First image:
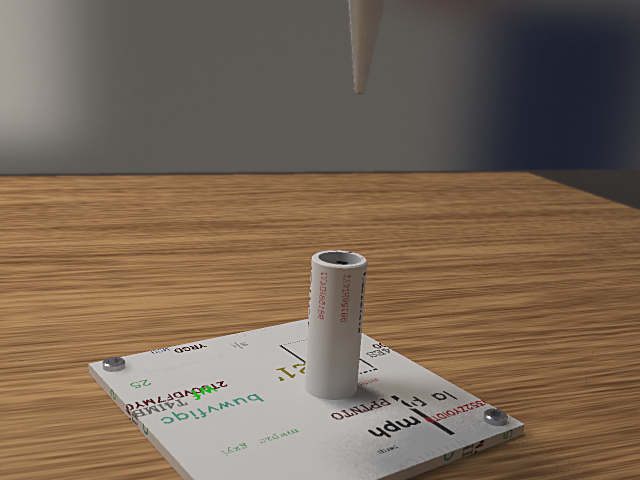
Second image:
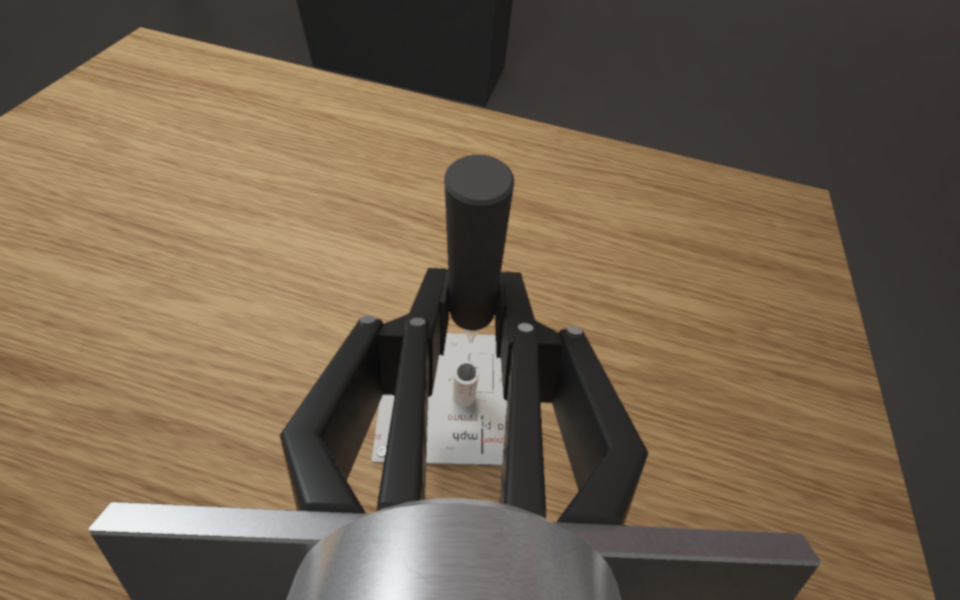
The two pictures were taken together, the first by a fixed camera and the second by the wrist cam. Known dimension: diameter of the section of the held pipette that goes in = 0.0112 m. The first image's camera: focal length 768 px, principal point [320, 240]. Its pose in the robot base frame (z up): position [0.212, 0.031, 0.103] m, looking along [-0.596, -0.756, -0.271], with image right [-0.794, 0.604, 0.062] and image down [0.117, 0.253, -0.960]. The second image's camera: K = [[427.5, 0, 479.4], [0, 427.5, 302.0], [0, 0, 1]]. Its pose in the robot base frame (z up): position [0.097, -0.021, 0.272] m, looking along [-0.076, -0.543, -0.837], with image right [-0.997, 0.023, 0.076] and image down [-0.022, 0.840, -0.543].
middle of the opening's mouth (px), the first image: [339, 258]
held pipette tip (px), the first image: [359, 93]
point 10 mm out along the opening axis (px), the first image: [342, 222]
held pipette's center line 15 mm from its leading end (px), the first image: [364, 32]
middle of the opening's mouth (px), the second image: [466, 372]
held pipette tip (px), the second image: [470, 341]
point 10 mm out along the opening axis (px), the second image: [467, 364]
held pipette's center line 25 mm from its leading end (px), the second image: [472, 317]
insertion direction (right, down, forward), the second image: [-0.08, 0.54, 0.84]
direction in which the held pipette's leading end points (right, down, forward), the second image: [-0.04, 0.50, 0.86]
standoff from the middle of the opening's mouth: 44.5 mm
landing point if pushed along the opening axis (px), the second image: [466, 377]
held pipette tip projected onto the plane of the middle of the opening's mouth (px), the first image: [346, 261]

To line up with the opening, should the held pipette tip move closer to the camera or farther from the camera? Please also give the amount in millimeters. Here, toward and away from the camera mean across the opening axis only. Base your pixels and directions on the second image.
3.2 mm farther

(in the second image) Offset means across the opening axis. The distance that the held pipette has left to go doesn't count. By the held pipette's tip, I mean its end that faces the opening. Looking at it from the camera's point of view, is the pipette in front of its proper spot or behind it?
front

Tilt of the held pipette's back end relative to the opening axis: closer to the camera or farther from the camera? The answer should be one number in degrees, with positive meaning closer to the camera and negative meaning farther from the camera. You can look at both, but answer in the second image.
3

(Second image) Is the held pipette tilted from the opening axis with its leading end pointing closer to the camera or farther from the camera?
farther

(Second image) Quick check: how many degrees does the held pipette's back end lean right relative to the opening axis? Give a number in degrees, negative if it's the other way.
-2
